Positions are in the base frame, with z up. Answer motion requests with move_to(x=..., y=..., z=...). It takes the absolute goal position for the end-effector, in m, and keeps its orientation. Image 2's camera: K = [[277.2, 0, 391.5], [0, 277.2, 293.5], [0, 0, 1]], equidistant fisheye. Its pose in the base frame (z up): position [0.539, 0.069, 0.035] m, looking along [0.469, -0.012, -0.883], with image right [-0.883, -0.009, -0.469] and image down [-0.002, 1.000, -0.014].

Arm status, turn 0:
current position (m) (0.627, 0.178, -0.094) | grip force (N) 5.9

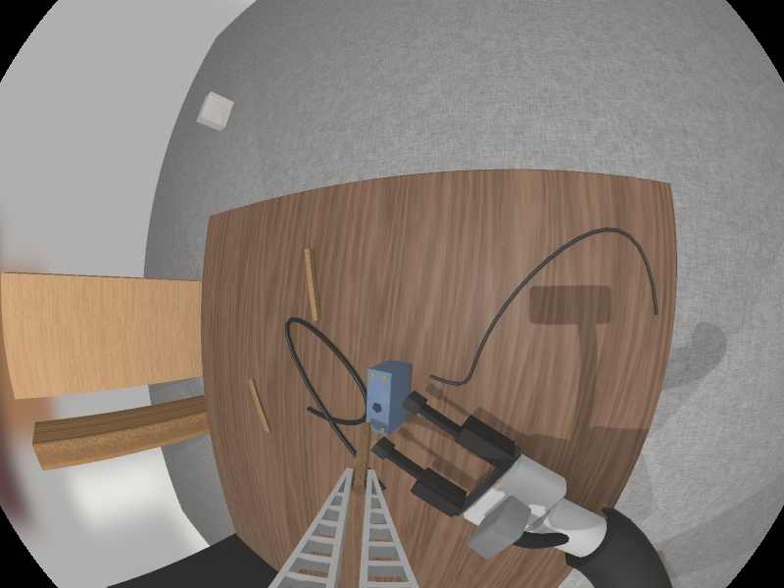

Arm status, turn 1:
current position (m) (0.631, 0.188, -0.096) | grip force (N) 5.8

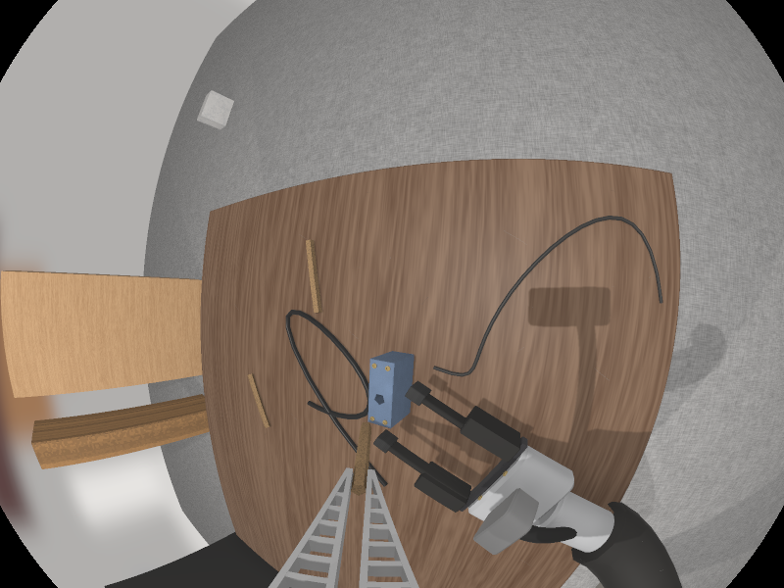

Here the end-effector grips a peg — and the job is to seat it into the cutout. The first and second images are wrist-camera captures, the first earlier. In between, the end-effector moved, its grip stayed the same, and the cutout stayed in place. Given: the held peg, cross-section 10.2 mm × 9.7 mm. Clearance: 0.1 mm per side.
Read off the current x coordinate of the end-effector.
0.631 m
